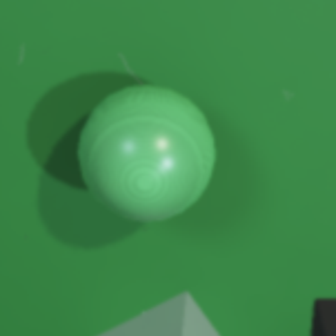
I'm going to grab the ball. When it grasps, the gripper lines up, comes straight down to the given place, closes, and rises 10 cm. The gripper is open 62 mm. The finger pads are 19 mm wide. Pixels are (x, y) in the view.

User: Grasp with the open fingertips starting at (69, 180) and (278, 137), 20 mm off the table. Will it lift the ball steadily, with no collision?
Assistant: Yes
